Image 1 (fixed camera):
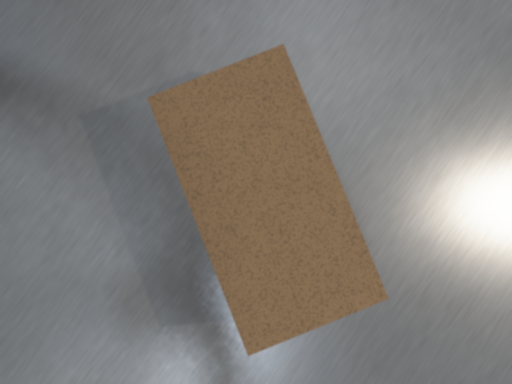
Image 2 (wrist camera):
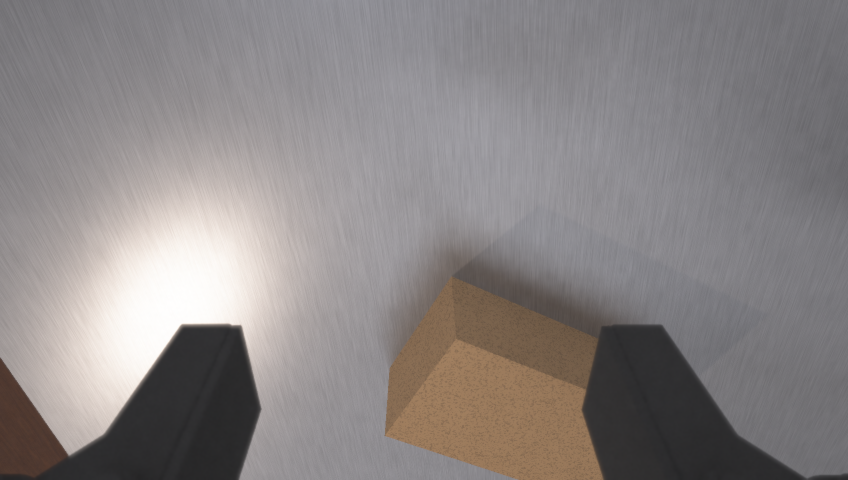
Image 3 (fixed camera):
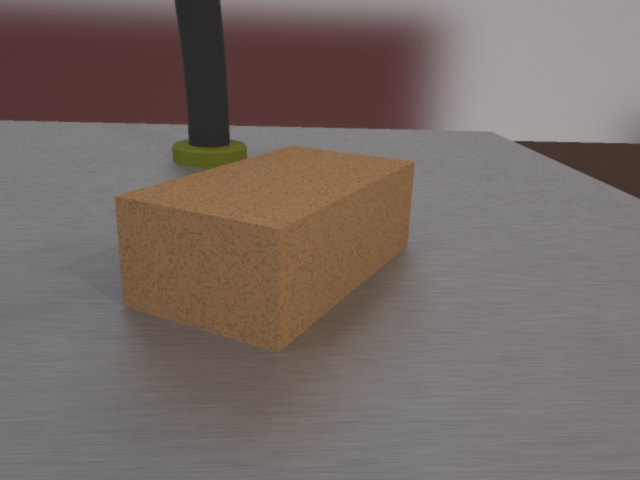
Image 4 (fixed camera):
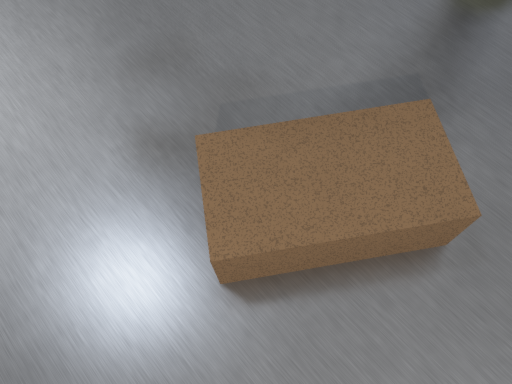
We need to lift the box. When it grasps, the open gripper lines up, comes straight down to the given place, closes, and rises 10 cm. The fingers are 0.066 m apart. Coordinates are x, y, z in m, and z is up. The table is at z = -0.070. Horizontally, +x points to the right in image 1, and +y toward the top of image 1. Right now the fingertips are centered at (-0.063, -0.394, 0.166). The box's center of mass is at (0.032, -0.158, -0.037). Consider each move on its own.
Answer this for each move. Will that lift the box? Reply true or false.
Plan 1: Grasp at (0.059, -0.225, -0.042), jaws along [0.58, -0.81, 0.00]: false
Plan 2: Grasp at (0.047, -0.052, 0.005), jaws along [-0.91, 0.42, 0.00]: false
